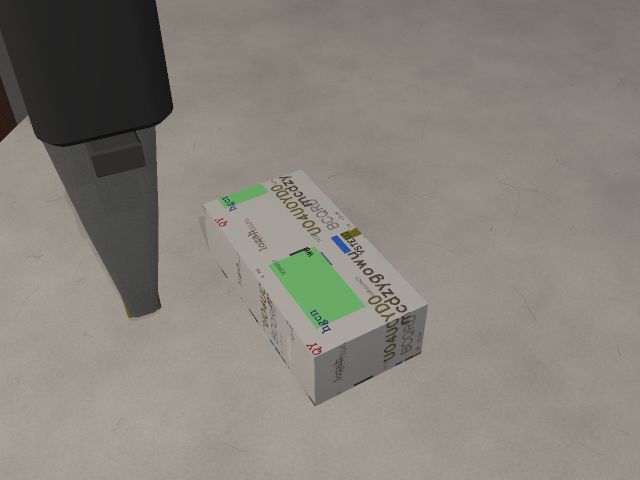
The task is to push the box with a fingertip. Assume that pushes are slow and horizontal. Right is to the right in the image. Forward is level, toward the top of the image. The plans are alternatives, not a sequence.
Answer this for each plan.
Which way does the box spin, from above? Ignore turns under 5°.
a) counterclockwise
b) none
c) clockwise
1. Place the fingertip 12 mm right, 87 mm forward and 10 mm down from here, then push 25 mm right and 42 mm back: b
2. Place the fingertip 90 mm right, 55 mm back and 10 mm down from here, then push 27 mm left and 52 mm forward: b
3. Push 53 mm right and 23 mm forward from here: c
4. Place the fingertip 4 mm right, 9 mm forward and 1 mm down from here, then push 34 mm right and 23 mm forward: c
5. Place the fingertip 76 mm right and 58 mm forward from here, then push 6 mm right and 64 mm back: c
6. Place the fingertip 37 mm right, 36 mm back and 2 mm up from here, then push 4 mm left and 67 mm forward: c
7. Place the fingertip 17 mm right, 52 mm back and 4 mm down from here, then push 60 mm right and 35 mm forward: a
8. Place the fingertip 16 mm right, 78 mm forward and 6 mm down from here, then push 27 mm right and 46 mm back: b
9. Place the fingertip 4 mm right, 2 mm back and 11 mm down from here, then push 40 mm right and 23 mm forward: c
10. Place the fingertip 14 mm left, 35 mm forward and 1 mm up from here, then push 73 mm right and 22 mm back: c
